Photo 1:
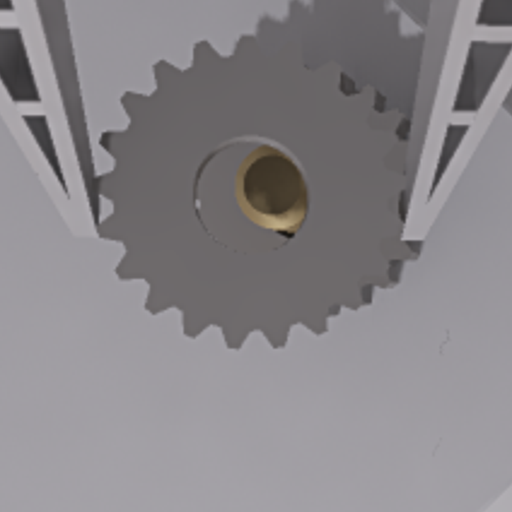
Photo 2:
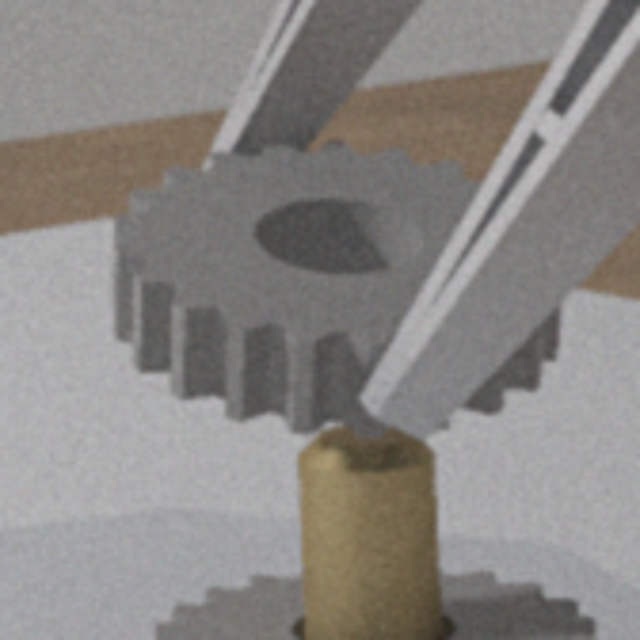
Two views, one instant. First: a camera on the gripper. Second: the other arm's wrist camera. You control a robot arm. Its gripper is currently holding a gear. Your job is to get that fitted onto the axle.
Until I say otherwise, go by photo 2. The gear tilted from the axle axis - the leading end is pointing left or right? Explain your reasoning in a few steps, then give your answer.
Leading end at (334, 323)
10 mm back along its center line: (338, 227)
If it were straight, that would be at (329, 218)
The difference has a component of 9.0 px right
At about 10.75 px/mm, that's 9.0 / 10.75 = 0.8 mm
Its back end leans asin(0.8 / 10) = 5° that way, so its leading end points left
So: Left
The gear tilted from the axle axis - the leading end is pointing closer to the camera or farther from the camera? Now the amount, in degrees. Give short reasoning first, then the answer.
If it were straight, the gear would be seen about 78° from end-on
It's seen about 62° from end-on
Its back end leans 78 - 62 = 16° closer to the camera, so its leading end points farther from the camera
So: Farther, 16°
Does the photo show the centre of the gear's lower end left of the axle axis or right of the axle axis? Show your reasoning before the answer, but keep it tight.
Leading end at (334, 323), axle at (365, 433)
Gap along the axis ≈ 10.9 mm
Pushed straight on, it lands at (339, 437)
Its miss has a component of 26.3 px left
Scale that way ≈ 10.62 px/mm
Offset = 26.3 / 10.62 = 2.5 mm
So: Left
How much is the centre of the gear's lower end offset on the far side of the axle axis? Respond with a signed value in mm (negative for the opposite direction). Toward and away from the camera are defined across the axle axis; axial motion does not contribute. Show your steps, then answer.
Photo 2: leading end at (334, 323), axle at (365, 433)
Photo 1: leading end at (251, 198), axle at (272, 185)
Let g be the gap along the axis, d the offset away from photo 2's camera, and s the offset to the right in photo 2
s ≈ -2.5 mm
In photo 2 it looks 10.3 mm out along the axis: 0.97 g + 0.25 d = 10.3
In photo 1 it looks 2.3 mm out along the axis: 0.28 g + 0.96 d - 0.08 s = 2.3
Solving: g = 10.9 mm, d = -1.0 mm
So: -1.0
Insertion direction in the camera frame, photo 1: [0.18, -0.10, 0.98]
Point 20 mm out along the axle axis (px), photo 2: (356, 225)
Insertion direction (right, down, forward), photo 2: [0.05, 1.00, 0.07]
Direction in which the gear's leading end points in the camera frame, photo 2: [-0.01, 0.94, 0.35]
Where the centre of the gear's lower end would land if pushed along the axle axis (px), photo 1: (273, 203)
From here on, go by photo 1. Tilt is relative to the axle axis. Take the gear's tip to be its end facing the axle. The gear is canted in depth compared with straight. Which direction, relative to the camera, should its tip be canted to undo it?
Toward the camera
